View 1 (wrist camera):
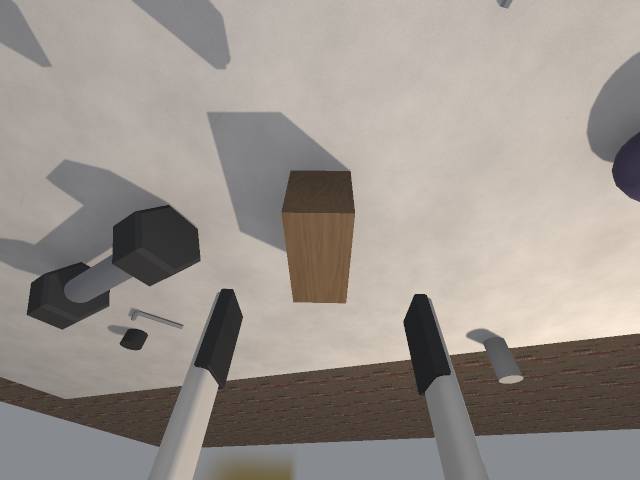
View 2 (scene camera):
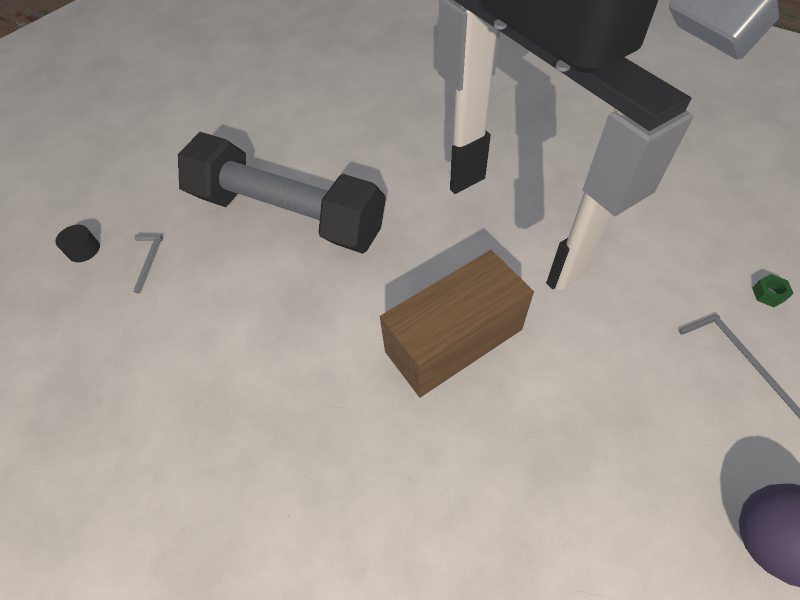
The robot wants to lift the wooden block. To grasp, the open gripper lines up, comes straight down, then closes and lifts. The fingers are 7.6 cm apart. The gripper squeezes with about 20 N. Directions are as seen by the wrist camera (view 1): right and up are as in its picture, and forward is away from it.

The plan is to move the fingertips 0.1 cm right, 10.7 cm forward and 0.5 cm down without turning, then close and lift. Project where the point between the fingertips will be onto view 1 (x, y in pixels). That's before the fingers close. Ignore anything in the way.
(322, 280)

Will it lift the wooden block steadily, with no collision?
Yes

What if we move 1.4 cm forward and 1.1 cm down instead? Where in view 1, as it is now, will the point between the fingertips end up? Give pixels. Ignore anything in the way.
(322, 321)

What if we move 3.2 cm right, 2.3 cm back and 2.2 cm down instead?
(410, 383)
